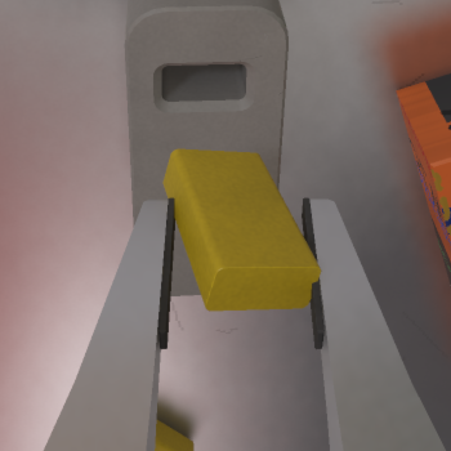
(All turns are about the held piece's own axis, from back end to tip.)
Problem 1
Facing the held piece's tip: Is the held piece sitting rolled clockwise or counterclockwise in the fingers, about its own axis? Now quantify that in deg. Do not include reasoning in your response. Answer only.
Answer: 15° counterclockwise

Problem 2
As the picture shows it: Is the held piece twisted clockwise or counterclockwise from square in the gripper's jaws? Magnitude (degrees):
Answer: 15° clockwise

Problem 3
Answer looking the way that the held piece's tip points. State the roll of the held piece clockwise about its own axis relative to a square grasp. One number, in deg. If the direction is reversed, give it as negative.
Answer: 15

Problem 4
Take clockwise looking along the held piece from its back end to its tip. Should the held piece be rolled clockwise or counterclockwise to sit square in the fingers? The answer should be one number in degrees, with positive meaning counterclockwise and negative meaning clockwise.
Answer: 15
